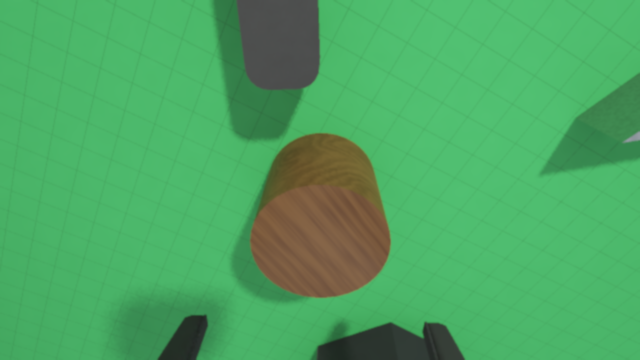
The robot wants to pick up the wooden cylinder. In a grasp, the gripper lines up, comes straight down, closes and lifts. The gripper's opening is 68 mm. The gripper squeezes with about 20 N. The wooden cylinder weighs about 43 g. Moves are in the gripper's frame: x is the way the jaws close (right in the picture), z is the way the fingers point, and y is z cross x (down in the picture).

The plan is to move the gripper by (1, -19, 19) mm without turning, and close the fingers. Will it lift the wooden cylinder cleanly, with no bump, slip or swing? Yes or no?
Yes
